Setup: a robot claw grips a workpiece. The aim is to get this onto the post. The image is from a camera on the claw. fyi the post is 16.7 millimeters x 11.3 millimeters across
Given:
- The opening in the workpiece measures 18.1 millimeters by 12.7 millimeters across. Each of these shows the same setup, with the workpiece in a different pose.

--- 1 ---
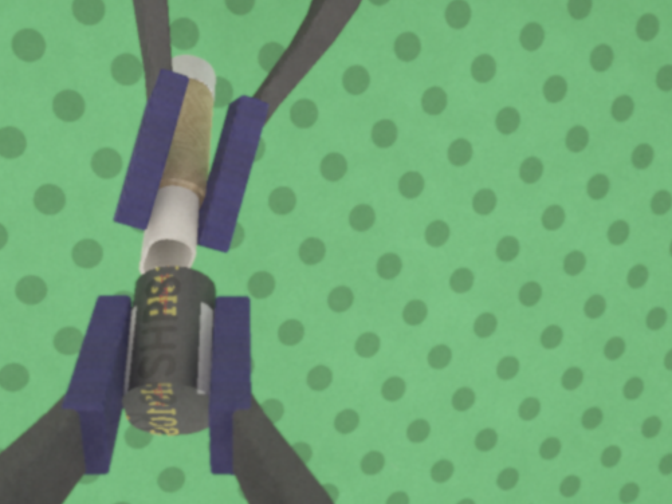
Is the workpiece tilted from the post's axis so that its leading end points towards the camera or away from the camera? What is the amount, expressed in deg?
Towards, 6 deg
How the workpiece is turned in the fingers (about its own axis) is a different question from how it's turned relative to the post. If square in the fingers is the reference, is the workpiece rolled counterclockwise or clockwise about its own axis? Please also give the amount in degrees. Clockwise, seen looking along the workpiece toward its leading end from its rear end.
0 deg

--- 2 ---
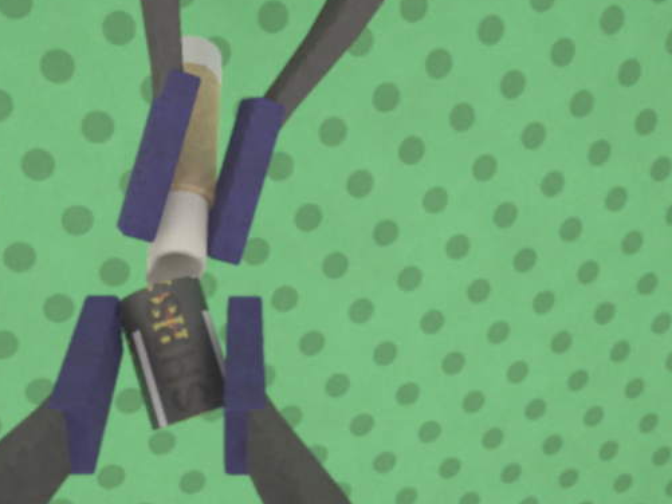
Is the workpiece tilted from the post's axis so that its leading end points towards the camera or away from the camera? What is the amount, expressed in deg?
Towards, 23 deg
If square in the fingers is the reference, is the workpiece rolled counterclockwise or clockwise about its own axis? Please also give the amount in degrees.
Clockwise, 14 deg

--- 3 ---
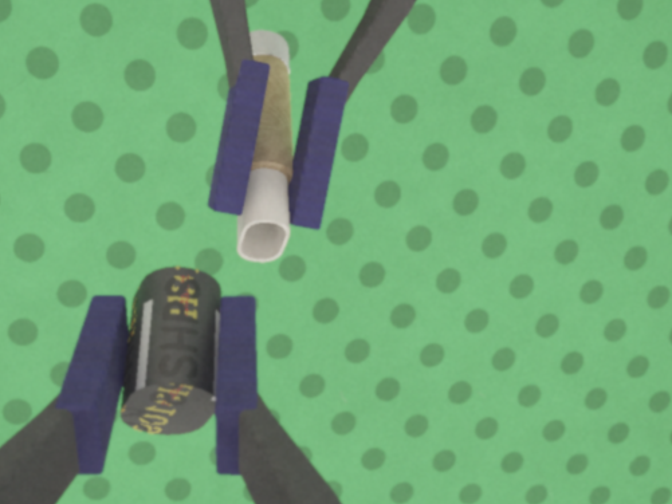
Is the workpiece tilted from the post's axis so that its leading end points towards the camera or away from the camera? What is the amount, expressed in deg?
0 deg
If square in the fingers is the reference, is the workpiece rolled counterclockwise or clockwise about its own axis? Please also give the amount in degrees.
Clockwise, 21 deg

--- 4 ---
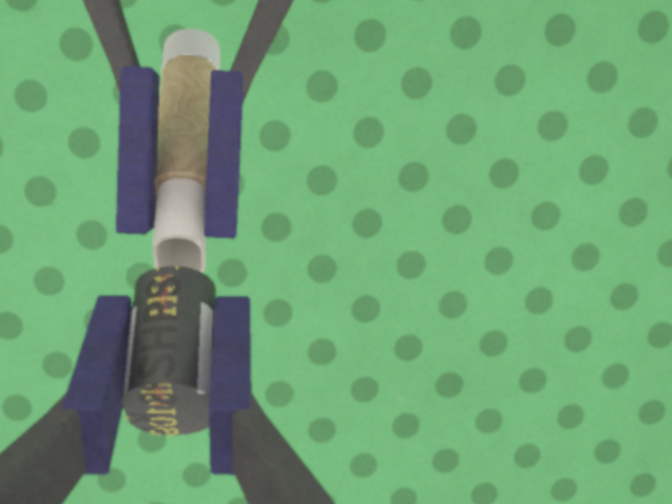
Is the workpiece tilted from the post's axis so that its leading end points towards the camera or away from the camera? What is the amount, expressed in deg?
0 deg
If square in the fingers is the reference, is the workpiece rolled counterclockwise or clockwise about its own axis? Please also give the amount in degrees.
0 deg

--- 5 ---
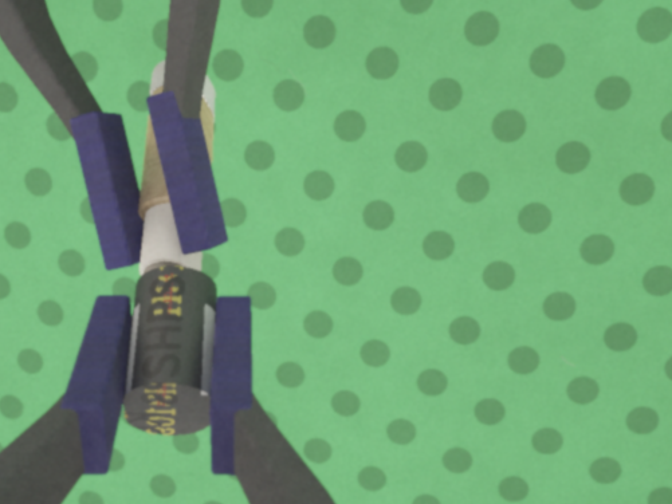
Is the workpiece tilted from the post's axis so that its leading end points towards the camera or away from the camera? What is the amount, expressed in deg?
Towards, 1 deg
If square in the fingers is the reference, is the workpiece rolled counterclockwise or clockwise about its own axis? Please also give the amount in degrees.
Clockwise, 5 deg

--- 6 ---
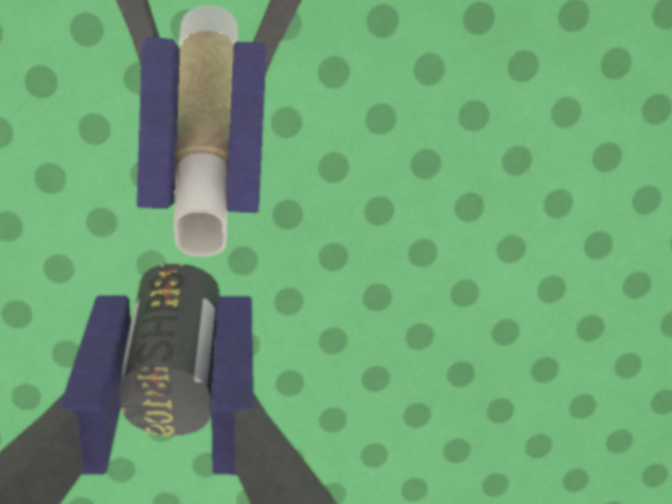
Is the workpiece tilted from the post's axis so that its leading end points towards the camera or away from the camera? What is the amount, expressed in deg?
Away, 8 deg
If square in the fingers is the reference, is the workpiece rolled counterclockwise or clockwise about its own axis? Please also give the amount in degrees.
0 deg

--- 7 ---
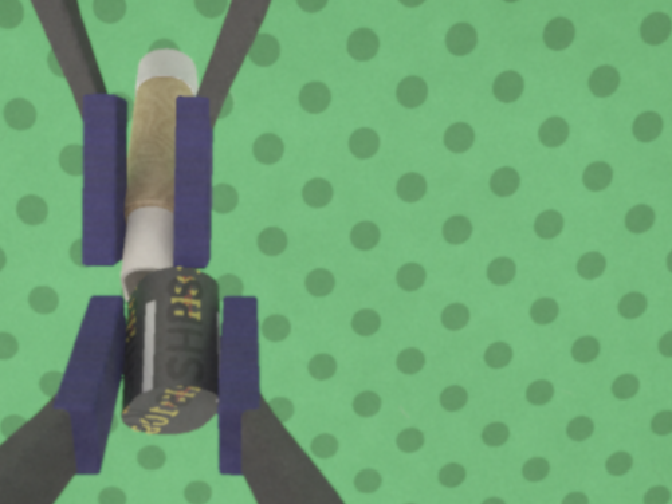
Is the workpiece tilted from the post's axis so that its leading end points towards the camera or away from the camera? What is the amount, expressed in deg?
Towards, 1 deg
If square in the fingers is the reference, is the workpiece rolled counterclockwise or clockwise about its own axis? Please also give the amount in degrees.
Clockwise, 27 deg

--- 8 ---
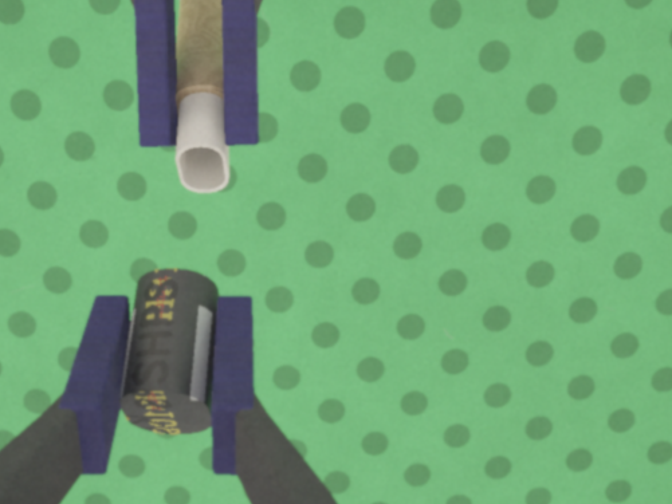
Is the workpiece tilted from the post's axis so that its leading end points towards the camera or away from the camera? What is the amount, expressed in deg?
Towards, 3 deg
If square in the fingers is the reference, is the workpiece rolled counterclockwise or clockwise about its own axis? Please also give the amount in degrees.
Counterclockwise, 5 deg
